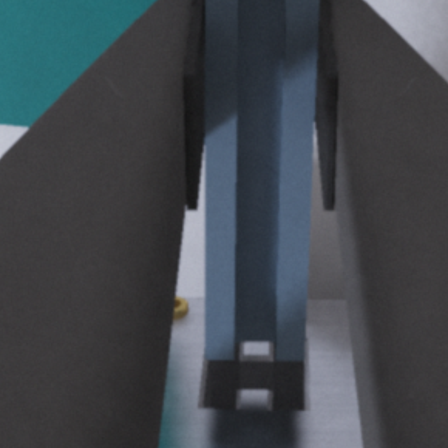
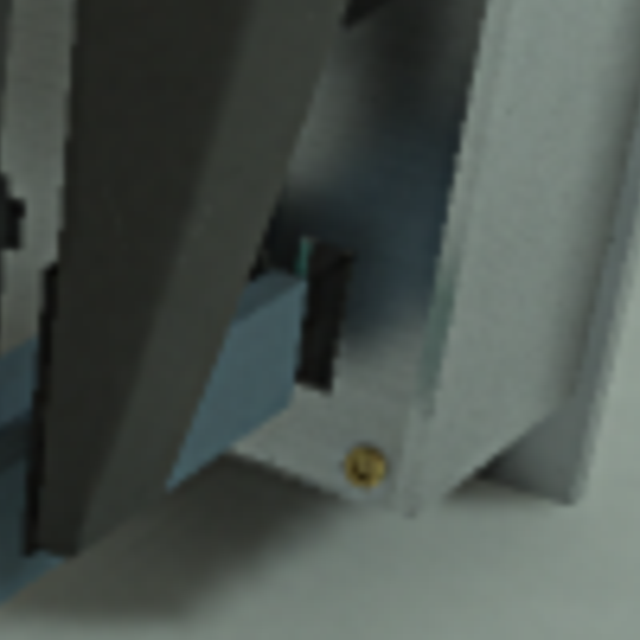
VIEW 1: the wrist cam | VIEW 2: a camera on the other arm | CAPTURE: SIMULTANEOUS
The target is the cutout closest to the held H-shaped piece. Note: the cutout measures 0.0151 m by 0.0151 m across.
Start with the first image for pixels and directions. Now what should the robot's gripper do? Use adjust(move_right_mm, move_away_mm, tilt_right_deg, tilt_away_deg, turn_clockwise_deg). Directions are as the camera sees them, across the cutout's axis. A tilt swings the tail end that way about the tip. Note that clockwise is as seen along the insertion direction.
adjust(0.1, 0.1, -1, -2, 1)
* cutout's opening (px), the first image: (255, 371)
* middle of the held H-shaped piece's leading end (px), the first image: (254, 329)
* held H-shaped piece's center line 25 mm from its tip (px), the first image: (258, 182)
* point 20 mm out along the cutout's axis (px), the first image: (255, 261)
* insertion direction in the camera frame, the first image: [0.00, 0.92, 0.39]
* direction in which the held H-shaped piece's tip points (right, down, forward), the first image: [-0.02, 0.93, 0.36]
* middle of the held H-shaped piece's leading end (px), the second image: (240, 325)
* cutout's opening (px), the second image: (275, 304)
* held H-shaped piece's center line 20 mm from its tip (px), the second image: (140, 388)
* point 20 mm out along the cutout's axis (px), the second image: (182, 361)
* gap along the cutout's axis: 8.0 mm
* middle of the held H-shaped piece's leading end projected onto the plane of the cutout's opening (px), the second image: (275, 303)
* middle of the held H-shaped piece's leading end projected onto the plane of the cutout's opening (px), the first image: (255, 372)
